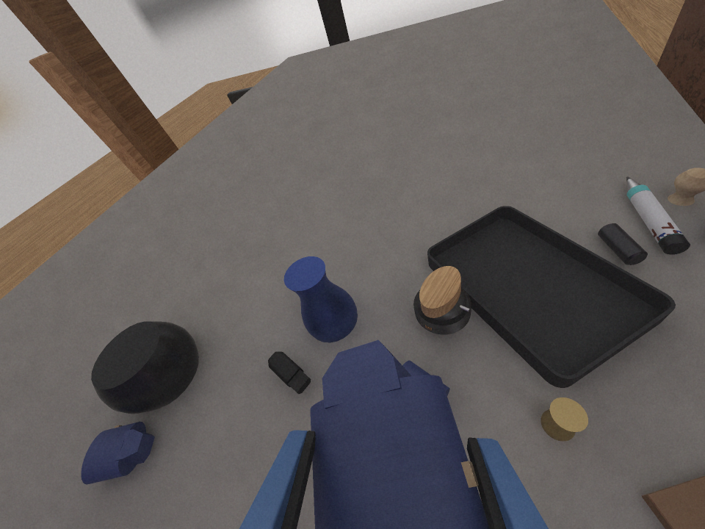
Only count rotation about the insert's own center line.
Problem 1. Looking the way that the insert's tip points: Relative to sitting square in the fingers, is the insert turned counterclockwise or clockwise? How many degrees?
Counterclockwise, 18 deg

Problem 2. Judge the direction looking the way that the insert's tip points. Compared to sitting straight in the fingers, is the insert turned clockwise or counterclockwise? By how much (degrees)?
Counterclockwise, 18 deg

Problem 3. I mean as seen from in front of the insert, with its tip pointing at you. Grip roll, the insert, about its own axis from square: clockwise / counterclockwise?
Clockwise

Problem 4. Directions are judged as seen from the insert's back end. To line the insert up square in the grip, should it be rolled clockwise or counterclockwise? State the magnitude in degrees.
Clockwise, 18 deg
